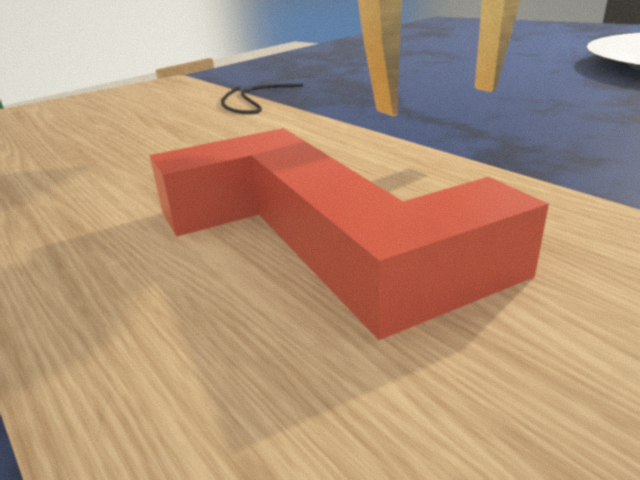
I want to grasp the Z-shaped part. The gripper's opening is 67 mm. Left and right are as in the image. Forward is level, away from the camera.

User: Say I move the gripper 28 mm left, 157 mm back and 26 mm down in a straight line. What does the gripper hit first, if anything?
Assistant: The Z-shaped part
